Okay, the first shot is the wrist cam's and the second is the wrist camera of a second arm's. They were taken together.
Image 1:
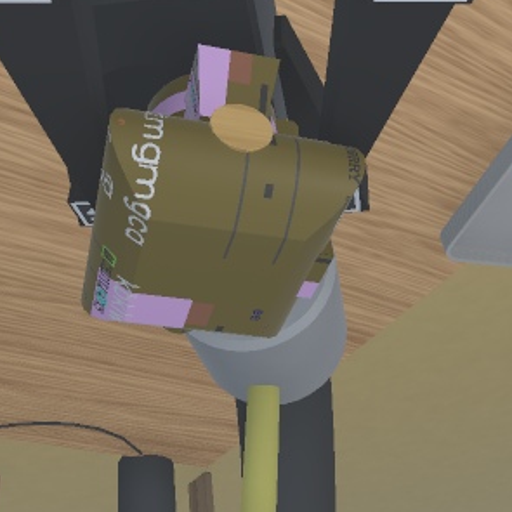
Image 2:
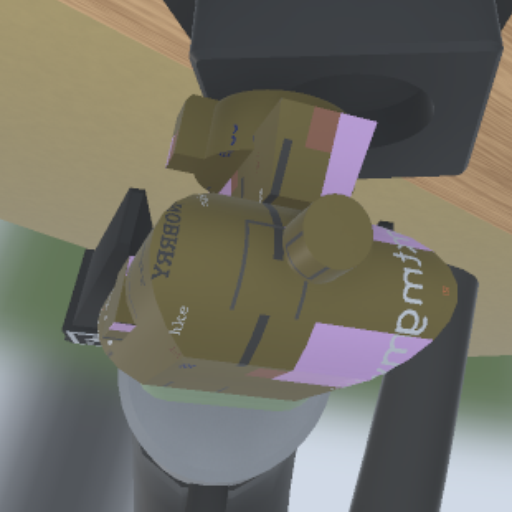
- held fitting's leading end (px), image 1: (210, 119)
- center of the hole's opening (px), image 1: (153, 118)
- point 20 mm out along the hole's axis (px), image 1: (140, 178)
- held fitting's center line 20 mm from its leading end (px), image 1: (210, 179)
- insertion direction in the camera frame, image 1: [0.07, -0.75, 0.66]
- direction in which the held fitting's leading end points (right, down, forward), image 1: [-0.02, -0.74, 0.68]
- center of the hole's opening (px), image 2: (353, 115)
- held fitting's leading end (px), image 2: (282, 124)
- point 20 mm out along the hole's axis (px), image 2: (356, 207)
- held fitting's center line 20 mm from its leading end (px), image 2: (269, 219)
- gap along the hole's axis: 1.9 mm
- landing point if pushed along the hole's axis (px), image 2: (282, 116)
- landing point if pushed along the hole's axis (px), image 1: (211, 114)

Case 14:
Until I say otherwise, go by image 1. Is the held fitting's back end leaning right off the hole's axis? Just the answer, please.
yes

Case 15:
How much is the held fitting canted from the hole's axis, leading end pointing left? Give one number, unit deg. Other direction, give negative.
+5

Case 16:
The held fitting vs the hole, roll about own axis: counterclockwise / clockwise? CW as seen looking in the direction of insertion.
clockwise

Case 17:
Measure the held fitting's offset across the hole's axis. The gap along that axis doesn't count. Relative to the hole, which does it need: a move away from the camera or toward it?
away

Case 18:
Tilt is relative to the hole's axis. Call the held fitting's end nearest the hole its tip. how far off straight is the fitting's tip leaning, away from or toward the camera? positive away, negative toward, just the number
+2°

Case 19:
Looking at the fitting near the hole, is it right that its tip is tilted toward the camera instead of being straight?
No
